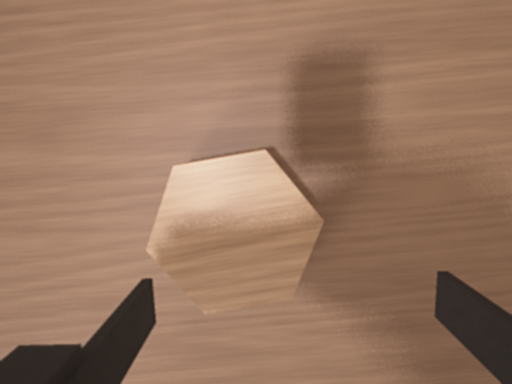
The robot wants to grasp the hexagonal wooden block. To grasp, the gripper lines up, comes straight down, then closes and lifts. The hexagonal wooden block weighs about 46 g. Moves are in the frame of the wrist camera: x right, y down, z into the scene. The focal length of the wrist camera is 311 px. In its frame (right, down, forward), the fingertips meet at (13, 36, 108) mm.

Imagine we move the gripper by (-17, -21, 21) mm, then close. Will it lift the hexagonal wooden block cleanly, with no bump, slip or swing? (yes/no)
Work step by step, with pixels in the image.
Open fingertips: (129, 231) and (362, 225)
Their height above the table: 18 mm
Way in: clear.
The fingers overlap it by 4 mm from their tips.
Width at the pads: 71 mm
Once gripped, the pads press on it head-on.
Weight: about 46 g
Center of mass: (236, 228), 2 mm horizontally from the middle of where it's gripped
The pads can hold that.
Answer: yes

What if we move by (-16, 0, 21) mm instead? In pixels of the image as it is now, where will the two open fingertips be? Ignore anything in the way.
(132, 281) and (365, 276)

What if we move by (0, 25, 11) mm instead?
(164, 354) and (417, 349)

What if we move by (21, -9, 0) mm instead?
(214, 274) and (494, 267)
